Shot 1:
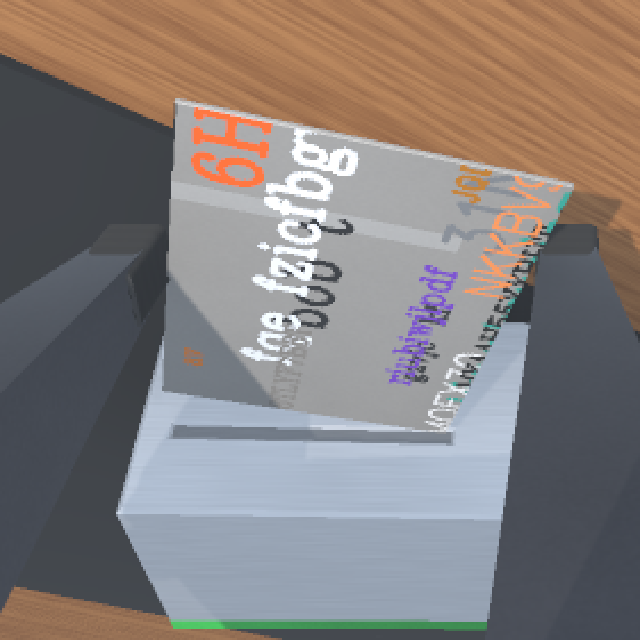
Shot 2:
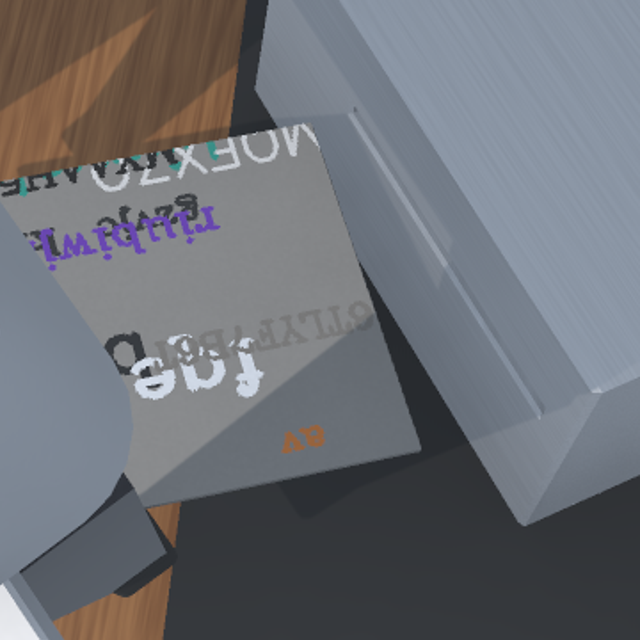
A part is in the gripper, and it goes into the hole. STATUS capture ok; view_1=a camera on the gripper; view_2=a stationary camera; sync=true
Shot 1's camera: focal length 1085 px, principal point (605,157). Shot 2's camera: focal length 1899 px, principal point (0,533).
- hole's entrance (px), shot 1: (314,433)
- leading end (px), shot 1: (308,411)
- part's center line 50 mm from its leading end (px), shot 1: (345,279)
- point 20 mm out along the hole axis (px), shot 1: (307,384)
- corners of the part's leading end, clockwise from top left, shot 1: (171,388), (438,429), (438,433), (169,392)
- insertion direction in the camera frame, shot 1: [-0.13, 0.65, 0.75]
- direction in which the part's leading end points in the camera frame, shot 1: [-0.32, 0.59, 0.74]
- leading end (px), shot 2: (364,281)
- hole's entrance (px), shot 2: (442,254)
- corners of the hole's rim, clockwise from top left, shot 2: (351,104), (542,406), (538,414), (349,114)
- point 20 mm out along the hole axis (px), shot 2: (319,306)
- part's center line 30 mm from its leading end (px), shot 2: (163,321)
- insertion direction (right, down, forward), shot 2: [0.91, -0.39, 0.13]
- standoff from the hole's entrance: 13.0 mm
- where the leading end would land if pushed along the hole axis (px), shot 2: (444,247)
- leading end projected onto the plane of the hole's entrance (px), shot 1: (313,442)

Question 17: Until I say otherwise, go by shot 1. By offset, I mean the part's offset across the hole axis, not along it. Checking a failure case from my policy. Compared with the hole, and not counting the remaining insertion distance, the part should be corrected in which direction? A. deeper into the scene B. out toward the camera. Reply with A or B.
A

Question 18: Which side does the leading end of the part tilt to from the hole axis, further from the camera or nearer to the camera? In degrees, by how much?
further, 6°

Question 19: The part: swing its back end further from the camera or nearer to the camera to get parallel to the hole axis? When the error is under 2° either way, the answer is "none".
further

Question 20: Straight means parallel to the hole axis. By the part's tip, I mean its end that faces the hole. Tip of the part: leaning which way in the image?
Left

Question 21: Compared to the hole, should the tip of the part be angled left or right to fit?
Right.

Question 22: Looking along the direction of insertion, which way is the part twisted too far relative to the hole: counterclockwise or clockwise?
clockwise

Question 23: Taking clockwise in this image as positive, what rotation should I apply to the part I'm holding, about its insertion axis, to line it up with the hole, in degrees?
-2°
